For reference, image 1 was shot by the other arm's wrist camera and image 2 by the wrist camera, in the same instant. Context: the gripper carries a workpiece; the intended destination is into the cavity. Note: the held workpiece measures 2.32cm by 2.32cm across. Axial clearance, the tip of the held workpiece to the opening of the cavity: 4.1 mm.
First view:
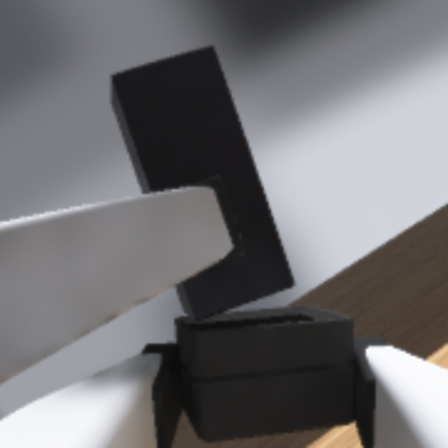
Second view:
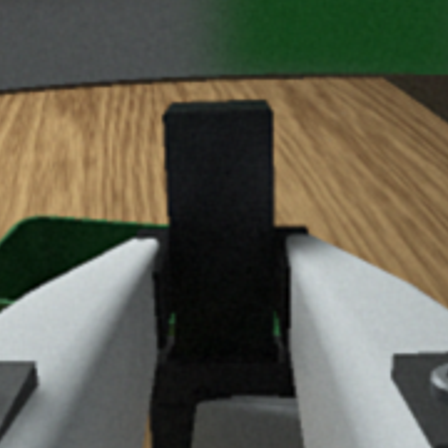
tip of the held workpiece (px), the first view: [237, 301]
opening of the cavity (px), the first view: [256, 316]
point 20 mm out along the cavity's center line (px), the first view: [250, 231]
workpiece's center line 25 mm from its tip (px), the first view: [201, 198]
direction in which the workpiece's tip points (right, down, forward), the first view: [0.32, 0.92, 0.22]
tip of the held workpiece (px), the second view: [225, 335]
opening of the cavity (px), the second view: [224, 348]
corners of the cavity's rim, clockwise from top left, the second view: [171, 337], [278, 336], [287, 359], [161, 360]
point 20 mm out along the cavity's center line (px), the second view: [224, 270]
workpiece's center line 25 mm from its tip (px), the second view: [222, 238]
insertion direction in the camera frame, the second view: [0.02, 1.00, 0.10]
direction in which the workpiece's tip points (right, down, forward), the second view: [0.04, 0.94, 0.34]
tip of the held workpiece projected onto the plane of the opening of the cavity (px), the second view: [225, 351]
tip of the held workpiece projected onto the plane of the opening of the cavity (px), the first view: [238, 318]
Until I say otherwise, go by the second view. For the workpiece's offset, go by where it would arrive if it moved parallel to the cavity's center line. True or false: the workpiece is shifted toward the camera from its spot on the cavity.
True
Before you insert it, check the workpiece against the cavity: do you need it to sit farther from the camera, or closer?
Farther
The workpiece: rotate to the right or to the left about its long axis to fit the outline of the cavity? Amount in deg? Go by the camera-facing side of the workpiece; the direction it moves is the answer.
0.0°
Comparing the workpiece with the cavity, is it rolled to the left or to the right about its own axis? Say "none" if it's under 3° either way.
none
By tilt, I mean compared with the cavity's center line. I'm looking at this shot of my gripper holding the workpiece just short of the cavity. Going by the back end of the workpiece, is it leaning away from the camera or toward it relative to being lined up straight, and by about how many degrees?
Toward the camera, 14.7°
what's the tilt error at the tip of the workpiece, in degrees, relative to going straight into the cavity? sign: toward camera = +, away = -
-14.7°
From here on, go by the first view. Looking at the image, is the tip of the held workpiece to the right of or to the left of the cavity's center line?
left
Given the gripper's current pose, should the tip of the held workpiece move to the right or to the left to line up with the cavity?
right
